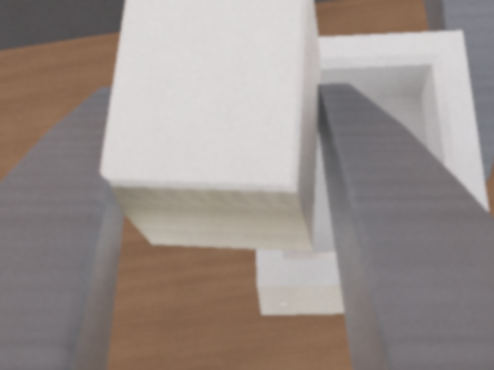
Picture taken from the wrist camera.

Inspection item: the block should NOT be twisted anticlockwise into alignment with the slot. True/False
False
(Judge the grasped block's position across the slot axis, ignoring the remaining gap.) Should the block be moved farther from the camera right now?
Yes
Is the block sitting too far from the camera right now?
No
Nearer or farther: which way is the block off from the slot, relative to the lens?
Nearer
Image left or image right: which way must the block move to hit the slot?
Image right
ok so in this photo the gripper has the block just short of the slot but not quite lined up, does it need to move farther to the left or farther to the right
farther to the right
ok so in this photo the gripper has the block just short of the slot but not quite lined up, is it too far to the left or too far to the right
too far to the left
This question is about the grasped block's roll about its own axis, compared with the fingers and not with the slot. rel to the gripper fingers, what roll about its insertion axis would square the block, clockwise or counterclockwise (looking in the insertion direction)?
counterclockwise
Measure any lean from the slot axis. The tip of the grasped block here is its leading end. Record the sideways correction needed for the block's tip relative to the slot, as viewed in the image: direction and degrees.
Left, 5.4°
